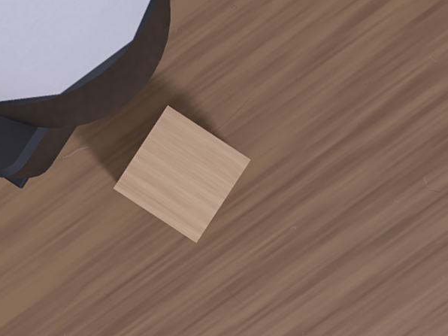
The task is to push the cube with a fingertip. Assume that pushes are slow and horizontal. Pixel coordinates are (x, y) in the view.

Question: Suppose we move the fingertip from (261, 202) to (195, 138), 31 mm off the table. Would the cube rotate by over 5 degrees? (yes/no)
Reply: yes
